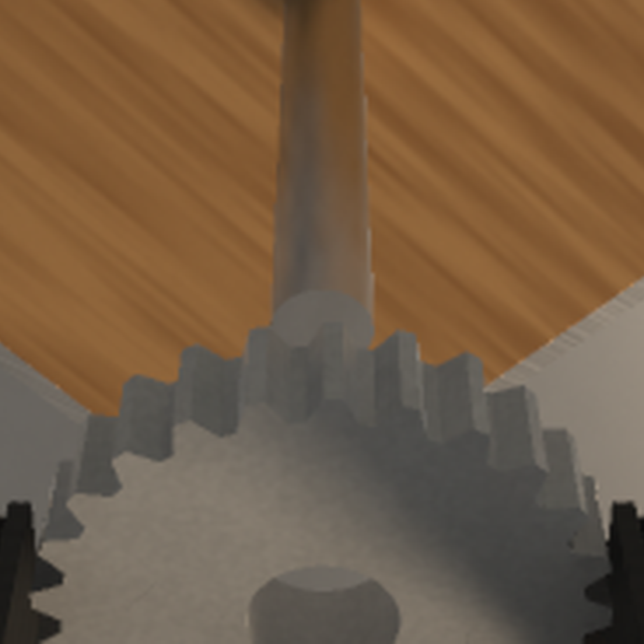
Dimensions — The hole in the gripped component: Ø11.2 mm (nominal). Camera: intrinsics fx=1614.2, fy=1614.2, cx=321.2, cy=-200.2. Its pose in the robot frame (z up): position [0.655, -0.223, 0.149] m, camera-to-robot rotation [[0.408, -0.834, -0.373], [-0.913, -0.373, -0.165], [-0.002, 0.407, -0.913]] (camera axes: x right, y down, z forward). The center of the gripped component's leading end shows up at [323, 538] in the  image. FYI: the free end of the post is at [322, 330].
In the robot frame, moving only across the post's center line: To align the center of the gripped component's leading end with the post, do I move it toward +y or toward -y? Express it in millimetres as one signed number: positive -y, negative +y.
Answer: -0.5
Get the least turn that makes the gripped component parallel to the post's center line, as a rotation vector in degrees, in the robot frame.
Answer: [0, 0, 0]
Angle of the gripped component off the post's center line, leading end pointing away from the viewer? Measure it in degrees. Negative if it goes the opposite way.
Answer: 0
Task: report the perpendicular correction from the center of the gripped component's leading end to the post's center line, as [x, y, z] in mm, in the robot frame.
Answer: [0.8, 0.5, 0.0]
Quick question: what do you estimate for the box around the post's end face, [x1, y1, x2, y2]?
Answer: [270, 289, 373, 370]
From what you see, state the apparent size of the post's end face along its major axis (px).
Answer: 104
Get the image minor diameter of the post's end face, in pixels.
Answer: 80
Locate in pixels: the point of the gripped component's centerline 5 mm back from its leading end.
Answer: [323, 595]
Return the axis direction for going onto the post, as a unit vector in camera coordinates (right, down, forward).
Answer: [0.00, -0.41, 0.91]
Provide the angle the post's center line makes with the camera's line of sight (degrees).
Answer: 42
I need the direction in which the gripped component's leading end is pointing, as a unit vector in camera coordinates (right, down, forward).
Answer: [0.01, -0.41, 0.91]
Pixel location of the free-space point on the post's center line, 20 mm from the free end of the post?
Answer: [321, 515]
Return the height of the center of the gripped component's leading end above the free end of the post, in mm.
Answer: 21.3
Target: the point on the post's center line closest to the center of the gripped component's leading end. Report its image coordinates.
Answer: [321, 530]
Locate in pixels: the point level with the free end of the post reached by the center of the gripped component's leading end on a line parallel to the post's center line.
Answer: [323, 338]
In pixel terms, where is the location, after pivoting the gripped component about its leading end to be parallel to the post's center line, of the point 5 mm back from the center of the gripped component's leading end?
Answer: [323, 595]
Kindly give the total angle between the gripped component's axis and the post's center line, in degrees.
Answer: 0
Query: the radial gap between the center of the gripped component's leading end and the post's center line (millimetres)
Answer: 0.9
